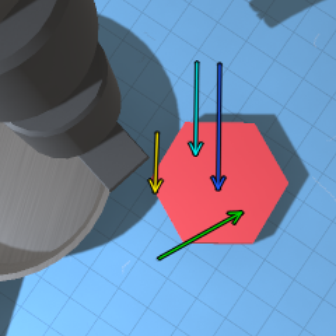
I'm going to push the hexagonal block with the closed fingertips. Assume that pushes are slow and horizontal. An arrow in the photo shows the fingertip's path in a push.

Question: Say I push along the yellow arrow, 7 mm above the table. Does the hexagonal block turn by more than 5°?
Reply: Yes
